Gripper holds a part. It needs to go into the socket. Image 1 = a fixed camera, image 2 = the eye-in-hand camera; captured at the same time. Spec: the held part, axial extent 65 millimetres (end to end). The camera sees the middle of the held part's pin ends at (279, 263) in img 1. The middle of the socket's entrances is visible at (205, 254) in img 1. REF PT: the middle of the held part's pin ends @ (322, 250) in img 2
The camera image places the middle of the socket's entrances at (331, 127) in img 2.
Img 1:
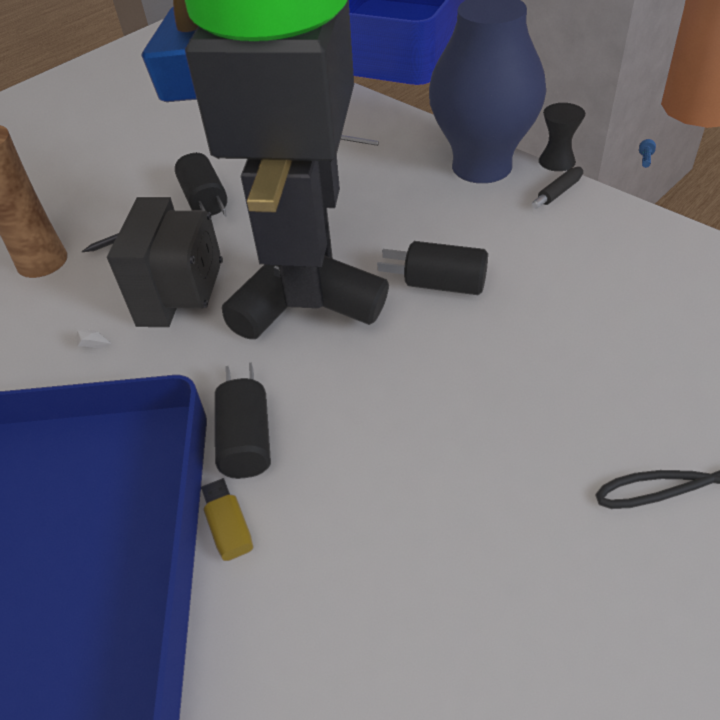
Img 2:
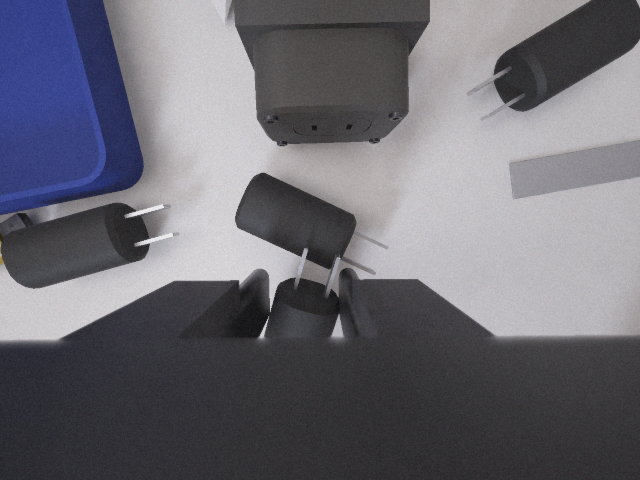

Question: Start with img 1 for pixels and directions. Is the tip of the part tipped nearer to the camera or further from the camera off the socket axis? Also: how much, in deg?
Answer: 7° further
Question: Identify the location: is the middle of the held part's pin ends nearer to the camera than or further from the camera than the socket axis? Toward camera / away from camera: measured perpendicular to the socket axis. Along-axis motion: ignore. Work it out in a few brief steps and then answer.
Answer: Img 1: tip at (279, 263), socket at (205, 254)
Img 2: tip at (322, 250), socket at (331, 127)
Let g be the gap along the axis, d the offset away from img 1's camera, and s the offset downward in img 1
s ≈ 4.6 mm
In img 1 it looks 42.4 mm out along the axis: 0.95 g + 0.32 d = 42.4
In img 2 it looks -4.9 mm across the axis (right is positive): 0.71 d - 0.7 s = -4.9
Solving: g = 45.4 mm, d = -2.4 mm
=> nearer
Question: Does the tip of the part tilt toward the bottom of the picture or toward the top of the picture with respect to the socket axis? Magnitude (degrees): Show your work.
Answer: Tip at (279, 263)
50 mm back along its center line: (356, 294)
If it were straight, that would be at (363, 264)
The difference has a component of 29.1 px toward the bottom of the picture
At about 1.75 px/mm, that's 29.1 / 1.75 = 16.6 mm
Its back end leans asin(16.6 / 50) = 19° that way, so its tip points toward the top of the picture
=> 19° up
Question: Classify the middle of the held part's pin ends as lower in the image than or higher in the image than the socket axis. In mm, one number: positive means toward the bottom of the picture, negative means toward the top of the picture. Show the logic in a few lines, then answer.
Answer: Tip at (279, 263), socket at (205, 254)
Gap along the axis ≈ 45.5 mm
Pushed straight in, it lands at (204, 262)
Its miss has a component of 7.9 px toward the bottom of the picture
Scale that way ≈ 1.7 px/mm
Offset = 7.9 / 1.7 = 4.6 mm
=> 4.6
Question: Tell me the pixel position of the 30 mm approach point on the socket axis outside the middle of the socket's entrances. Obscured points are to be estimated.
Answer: (254, 255)
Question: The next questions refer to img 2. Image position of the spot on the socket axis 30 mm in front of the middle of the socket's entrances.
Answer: (334, 209)
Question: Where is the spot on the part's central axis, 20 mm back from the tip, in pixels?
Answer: (309, 296)
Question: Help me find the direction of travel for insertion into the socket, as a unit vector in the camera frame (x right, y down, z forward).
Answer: [-0.03, -0.99, -0.09]
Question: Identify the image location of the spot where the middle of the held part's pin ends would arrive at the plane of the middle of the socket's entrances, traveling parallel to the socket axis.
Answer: (318, 129)
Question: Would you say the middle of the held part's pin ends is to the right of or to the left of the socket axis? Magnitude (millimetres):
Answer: 4.9 mm left
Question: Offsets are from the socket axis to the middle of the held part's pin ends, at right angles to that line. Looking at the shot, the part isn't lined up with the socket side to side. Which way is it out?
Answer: Left
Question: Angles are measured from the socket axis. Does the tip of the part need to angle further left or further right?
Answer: Further left
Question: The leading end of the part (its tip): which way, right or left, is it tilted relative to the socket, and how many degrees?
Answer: Right, 18°
